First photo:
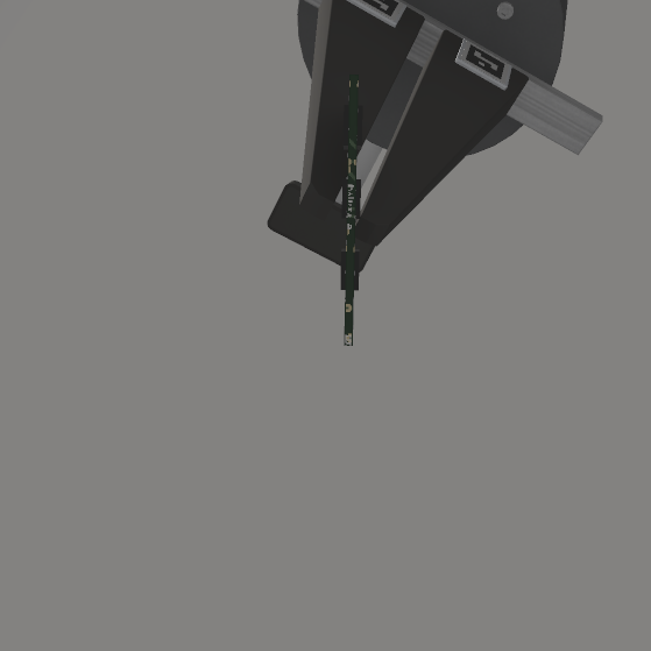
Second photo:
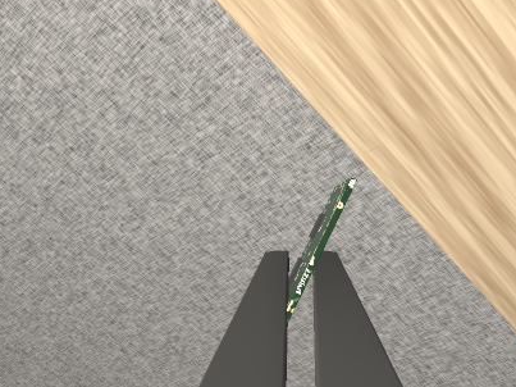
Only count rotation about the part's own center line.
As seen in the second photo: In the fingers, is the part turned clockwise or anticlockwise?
Clockwise
